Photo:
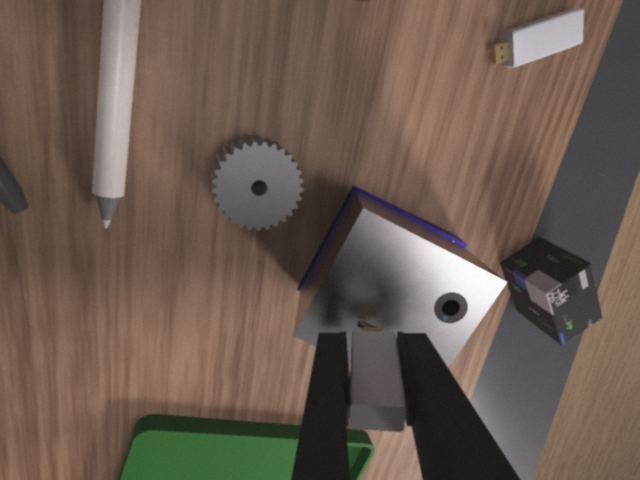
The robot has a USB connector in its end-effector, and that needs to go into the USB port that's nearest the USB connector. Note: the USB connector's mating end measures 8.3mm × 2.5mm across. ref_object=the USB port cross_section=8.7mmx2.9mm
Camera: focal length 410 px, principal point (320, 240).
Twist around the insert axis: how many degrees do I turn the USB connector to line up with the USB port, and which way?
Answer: 28°, clockwise
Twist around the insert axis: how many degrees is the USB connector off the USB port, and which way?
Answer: 28°, counterclockwise
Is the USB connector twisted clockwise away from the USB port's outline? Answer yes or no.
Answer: No
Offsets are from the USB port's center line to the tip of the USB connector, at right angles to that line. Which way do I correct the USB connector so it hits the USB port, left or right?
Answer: left
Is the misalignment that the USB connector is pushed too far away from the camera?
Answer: No
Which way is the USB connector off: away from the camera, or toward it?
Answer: toward
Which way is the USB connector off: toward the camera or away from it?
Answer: Toward the camera, 1.6 mm.
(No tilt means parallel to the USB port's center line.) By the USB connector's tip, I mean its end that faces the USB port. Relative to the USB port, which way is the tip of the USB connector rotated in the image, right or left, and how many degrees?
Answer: Right, 6 degrees
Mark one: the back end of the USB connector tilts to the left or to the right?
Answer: left
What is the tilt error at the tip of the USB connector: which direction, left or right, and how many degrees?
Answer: Right, 6°
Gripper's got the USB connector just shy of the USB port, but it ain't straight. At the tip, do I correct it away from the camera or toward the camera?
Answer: Away
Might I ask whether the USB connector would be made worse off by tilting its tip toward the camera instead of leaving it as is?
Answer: Yes
